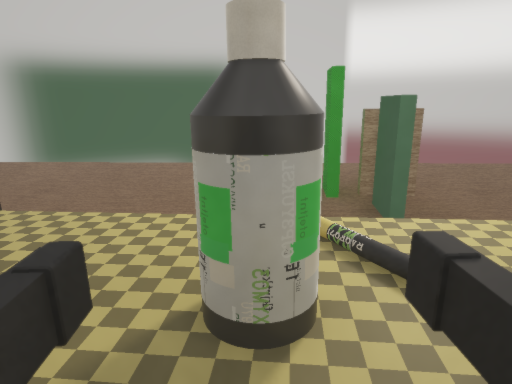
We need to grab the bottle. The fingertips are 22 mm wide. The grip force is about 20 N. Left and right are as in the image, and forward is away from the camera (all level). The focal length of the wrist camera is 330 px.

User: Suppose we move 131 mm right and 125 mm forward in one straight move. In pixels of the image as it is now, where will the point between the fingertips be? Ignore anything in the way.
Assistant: [444, 178]

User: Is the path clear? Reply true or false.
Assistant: false

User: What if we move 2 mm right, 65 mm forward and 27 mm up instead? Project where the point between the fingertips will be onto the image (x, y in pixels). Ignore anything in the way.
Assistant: [254, 156]

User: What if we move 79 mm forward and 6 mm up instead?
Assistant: [252, 189]

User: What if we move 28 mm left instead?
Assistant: [164, 271]

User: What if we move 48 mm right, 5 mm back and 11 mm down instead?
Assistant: [401, 307]

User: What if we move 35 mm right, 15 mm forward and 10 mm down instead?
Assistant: [346, 273]

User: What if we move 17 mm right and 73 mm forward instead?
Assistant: [285, 203]

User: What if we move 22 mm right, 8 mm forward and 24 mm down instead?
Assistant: [313, 319]

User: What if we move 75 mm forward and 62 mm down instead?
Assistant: [253, 302]
